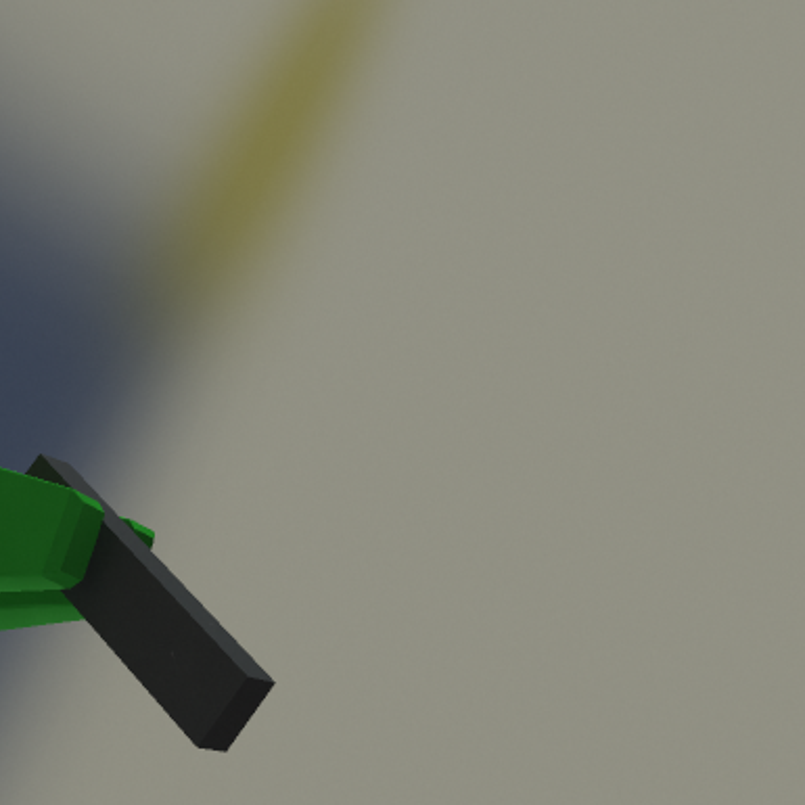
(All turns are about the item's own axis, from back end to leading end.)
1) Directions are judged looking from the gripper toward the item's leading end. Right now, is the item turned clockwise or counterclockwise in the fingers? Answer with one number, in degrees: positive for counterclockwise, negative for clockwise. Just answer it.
-7
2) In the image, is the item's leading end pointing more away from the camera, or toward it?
Toward
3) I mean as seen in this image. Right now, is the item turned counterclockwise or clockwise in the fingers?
Counterclockwise
